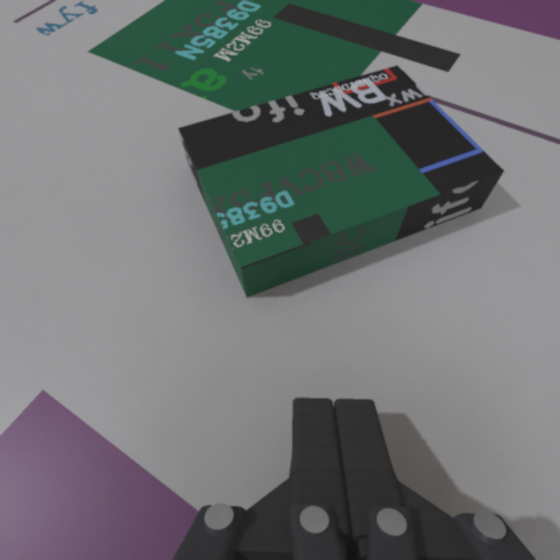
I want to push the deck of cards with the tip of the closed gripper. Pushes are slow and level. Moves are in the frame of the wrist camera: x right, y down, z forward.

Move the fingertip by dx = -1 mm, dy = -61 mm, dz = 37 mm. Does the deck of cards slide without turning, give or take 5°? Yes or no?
No

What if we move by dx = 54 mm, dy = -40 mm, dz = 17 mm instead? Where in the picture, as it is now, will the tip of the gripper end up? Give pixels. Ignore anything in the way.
[516, 261]

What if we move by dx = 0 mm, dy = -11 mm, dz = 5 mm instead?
[329, 375]

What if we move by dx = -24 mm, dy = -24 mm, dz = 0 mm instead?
[230, 324]
